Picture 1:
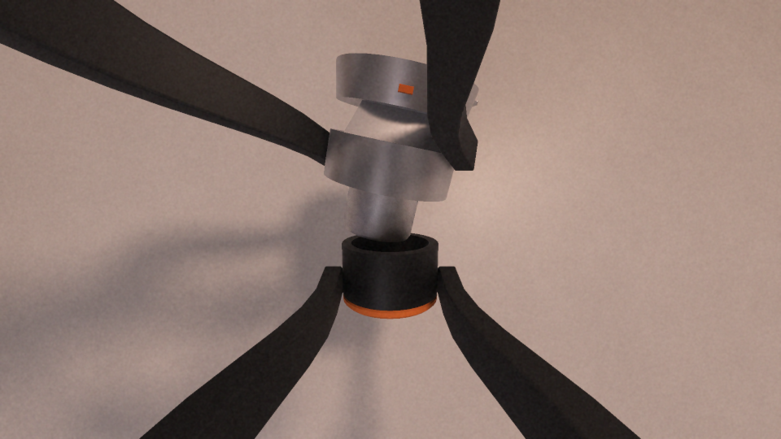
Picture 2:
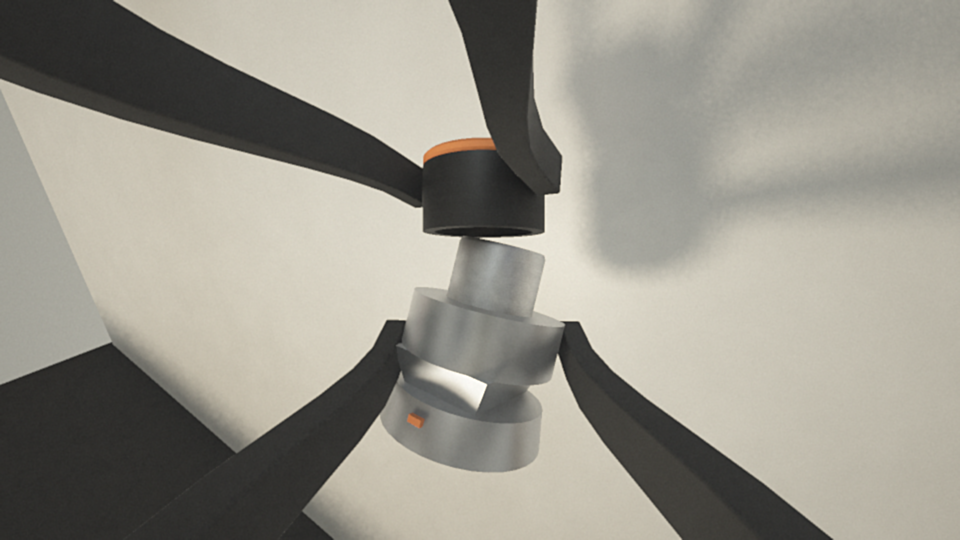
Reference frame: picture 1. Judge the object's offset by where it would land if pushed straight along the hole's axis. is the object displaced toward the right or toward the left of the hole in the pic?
toward the left
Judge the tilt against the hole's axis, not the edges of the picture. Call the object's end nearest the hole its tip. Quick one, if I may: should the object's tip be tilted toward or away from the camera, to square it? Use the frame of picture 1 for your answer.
Toward
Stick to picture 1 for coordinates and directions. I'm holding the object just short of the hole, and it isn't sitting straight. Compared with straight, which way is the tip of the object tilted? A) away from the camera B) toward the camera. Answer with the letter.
A
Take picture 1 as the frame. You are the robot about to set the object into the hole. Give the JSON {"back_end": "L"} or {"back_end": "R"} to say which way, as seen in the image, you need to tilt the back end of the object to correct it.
{"back_end": "L"}
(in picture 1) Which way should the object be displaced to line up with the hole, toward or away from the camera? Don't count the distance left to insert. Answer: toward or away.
toward
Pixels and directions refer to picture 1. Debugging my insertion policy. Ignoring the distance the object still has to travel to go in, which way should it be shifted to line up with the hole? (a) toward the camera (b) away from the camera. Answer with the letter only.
a
